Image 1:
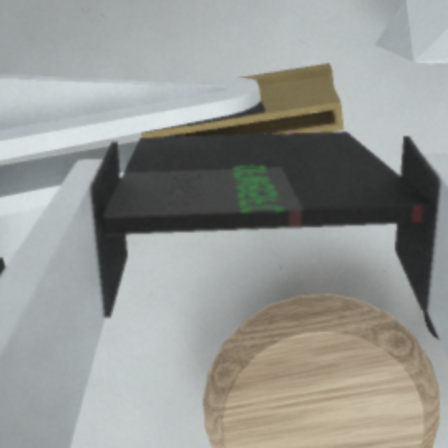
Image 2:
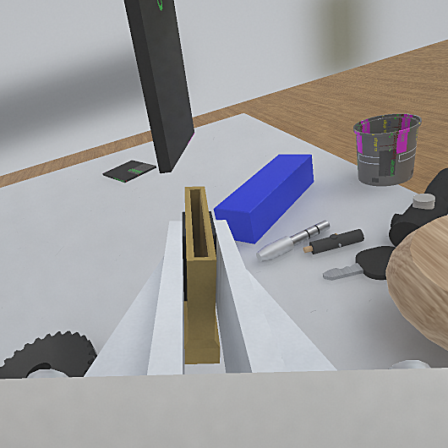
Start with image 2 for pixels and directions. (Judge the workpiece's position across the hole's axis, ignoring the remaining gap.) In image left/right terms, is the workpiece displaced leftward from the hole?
Yes
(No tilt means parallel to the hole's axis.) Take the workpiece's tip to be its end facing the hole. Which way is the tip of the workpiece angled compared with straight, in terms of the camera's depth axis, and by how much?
Toward the camera, 4°
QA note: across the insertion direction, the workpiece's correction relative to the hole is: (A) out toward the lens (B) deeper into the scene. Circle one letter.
A
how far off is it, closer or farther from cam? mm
farther, 0.7 mm
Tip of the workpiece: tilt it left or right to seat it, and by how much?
Left by 9°
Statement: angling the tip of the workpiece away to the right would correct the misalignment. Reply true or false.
false
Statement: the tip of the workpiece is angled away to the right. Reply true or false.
true
